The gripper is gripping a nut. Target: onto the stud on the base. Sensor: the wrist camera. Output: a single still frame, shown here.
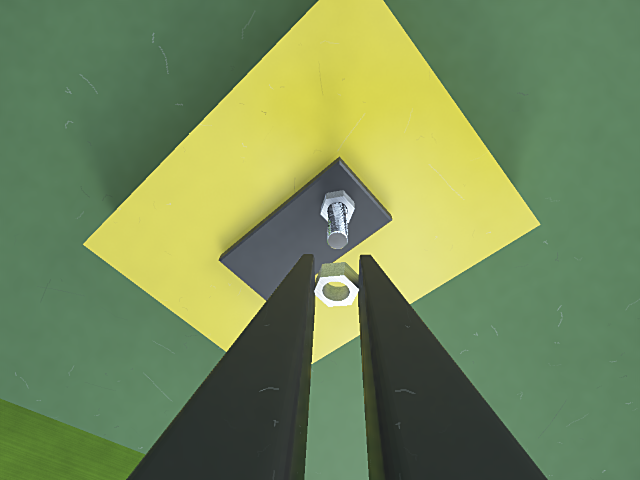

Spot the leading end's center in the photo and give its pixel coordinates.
x=337, y=276

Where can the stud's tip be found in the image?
x=337, y=240

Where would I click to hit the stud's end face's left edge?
x=327, y=240

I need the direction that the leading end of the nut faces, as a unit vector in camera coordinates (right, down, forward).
[0.11, -0.60, 0.79]

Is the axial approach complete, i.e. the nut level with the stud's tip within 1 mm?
No

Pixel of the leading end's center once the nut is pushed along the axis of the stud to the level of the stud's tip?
x=337, y=242

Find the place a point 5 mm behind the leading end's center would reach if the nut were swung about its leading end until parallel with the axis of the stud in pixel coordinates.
x=337, y=289

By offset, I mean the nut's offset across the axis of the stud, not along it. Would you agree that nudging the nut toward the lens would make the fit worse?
No

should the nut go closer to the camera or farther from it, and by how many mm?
closer to the camera, 1 mm

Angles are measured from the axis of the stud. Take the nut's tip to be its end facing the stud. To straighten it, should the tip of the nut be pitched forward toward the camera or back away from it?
The tip should be pitched back away from the camera.

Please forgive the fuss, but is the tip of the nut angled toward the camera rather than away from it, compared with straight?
Yes

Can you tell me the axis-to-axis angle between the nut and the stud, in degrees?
8 deg
